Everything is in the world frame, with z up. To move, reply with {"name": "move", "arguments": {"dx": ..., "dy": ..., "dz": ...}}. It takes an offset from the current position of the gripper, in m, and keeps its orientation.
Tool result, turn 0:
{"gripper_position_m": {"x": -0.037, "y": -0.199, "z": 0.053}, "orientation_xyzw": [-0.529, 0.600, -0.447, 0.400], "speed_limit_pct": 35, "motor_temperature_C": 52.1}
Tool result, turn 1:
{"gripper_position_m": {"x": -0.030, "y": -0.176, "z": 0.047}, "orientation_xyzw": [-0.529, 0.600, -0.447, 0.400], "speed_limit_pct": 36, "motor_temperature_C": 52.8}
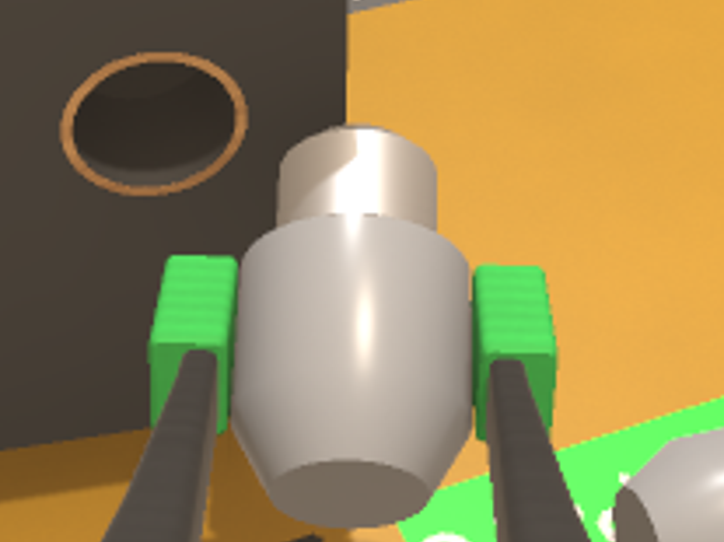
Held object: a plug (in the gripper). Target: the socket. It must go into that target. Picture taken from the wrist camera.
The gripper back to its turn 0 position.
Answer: {"name": "move", "arguments": {"dx": -0.007, "dy": -0.023, "dz": 0.006}}
